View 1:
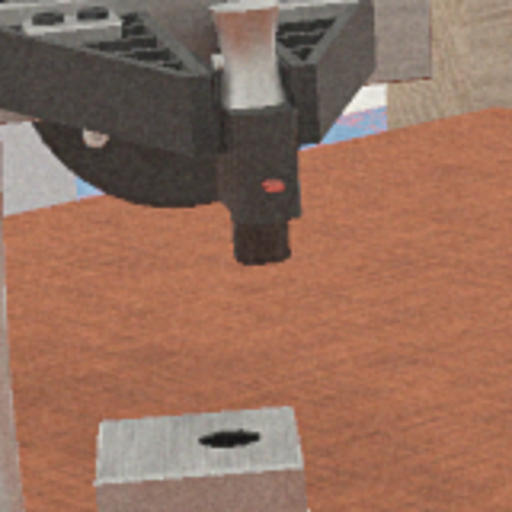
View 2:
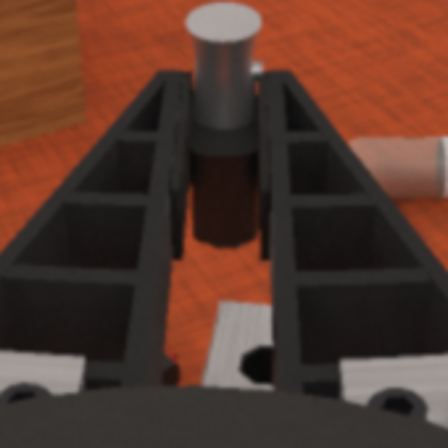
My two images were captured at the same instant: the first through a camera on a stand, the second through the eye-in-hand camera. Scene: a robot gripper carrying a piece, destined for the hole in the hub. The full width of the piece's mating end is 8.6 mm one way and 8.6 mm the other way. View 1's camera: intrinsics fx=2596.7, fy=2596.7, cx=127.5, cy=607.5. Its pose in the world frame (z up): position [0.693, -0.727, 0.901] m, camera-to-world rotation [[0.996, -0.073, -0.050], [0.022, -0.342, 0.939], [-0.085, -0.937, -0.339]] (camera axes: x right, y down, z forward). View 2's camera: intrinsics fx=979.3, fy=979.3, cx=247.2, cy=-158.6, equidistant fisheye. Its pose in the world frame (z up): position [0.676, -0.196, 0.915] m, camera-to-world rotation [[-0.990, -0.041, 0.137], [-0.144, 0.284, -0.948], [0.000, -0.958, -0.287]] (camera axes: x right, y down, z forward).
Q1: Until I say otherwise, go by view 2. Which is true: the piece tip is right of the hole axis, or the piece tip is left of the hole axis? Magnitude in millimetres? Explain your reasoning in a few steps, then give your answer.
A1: Tip at [226, 233], hole at [267, 365]
Gap along the axis ≈ 29.6 mm
Pushed straight in, it lands at [228, 354]
Its miss has a component of 39.3 px left
Scale that way ≈ 5.59 px/mm
Offset = 39.3 / 5.59 = 7.0 mm
Answer: 7.0 mm left
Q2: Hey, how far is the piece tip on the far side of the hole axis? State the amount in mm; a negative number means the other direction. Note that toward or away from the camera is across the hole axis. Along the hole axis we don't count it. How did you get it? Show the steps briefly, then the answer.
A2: View 2: tip at [226, 233], hole at [267, 365]
View 1: tip at [262, 259], hole at [229, 438]
Let g be the gap along the axis, d the offset away from view 2's camera, and s the offset to the right in view 2
s ≈ -7.0 mm
In view 2 it looks 21.9 mm out along the axis: 0.68 g + 0.73 d + 0.02 s = 21.9
In view 1 it looks 28.0 mm out along the axis: 0.96 g - 0.28 d - 0.04 s = 28.0
Solving: g = 29.6 mm, d = 2.6 mm
Answer: 2.6
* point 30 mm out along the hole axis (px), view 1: [216, 258]
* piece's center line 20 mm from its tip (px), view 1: [253, 133]
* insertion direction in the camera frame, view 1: [0.09, 0.94, 0.34]
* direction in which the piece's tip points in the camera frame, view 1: [0.09, 0.94, 0.34]
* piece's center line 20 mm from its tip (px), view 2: [225, 134]
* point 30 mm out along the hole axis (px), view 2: [269, 241]
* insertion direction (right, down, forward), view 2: [0.00, 0.96, 0.29]
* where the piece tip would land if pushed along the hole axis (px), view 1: [274, 438]
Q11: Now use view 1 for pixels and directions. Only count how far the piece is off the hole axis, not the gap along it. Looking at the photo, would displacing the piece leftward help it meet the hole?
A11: Yes
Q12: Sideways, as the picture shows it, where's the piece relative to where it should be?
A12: Too far right
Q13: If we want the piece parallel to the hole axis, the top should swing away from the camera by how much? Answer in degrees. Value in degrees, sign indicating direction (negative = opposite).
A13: 0
